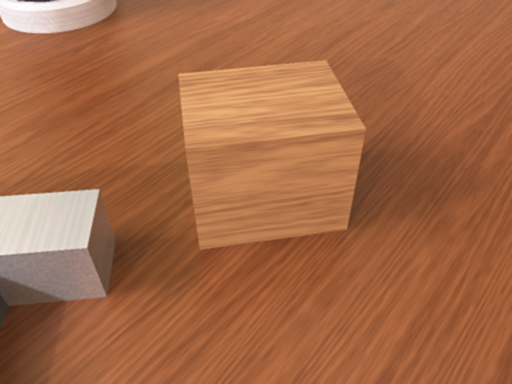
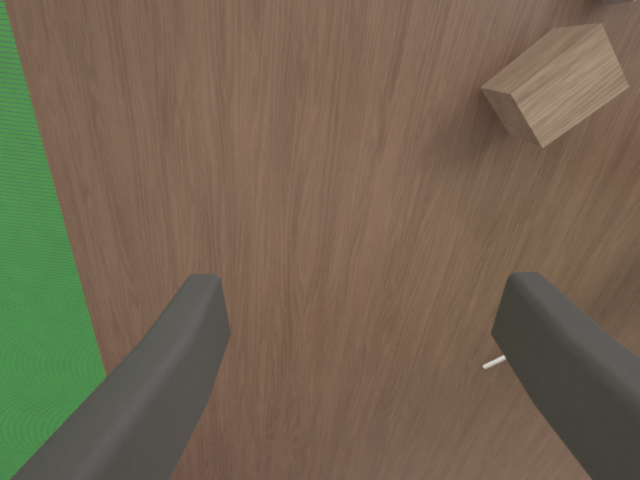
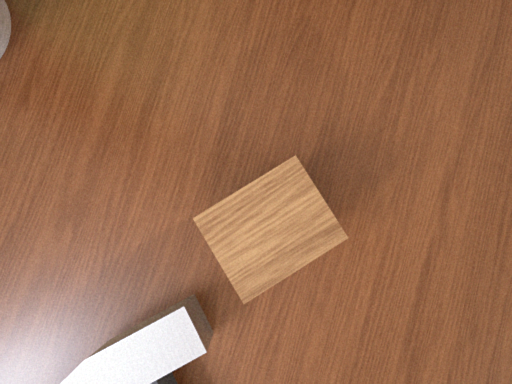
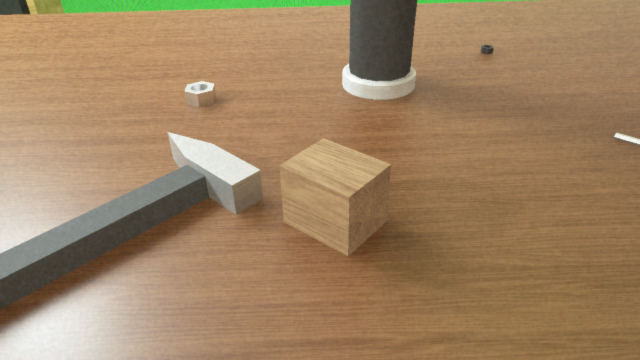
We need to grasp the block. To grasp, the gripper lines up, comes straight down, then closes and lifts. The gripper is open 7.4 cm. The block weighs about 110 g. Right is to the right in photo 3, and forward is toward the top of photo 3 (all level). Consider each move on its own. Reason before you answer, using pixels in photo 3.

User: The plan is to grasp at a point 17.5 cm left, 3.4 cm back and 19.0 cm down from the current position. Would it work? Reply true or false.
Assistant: Open fingertips: [186, 268] and [329, 293]
Their height above the table: 5.6 cm
Way in: clear.
Between the pads: nothing. They close 0.2 cm short of it.
Answer: false

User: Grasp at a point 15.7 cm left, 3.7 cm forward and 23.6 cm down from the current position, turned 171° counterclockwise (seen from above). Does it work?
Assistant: Open fingertips: [232, 144] and [334, 178]
Their height above the table: 0.9 cm
Way in: clear.
The fingers overlap it by 4.4 cm from their tips.
They meet a corner or a slope.
That's too steep for friction to hold.
Answer: No

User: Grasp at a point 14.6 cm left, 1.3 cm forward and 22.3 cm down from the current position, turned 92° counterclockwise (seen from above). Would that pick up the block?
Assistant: Open fingertips: [296, 253] and [309, 137]
Their height above the table: 2.3 cm
Way in: a finger hits the block at [312, 260].
Answer: No.

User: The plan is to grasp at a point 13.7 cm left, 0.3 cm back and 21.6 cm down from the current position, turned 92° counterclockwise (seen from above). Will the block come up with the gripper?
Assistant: Open fingertips: [312, 280] and [326, 159]
Their height above the table: 2.9 cm
Way in: clear.
The fingers overlap it by 2.4 cm from their tips.
They meet a corner or a slope.
That's too steep for friction to hold.
Answer: No.

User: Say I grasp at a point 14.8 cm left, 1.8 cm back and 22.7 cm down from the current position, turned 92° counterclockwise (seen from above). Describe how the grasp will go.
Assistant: Open fingertips: [293, 302] and [306, 186]
Their height above the table: 1.8 cm
Way in: a finger hits the block at [299, 162].
Answer: A finger hits the block on the way in.

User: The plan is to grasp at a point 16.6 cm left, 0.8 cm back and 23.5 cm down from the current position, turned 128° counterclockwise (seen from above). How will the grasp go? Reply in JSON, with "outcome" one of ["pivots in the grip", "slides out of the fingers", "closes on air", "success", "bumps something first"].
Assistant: Open fingertips: [244, 178] and [297, 277]
Their height above the table: 1.1 cm
Way in: clear.
The fingers overlap it by 4.3 cm from their tips.
Width at the pads: 5.2 cm
Once gripped, the pads press on it head-on.
Weight: about 110 g
Center of mass: [268, 226], 0.2 cm horizontally from the middle of where it's gripped
The pads can hold that.
Answer: {"outcome": "success"}
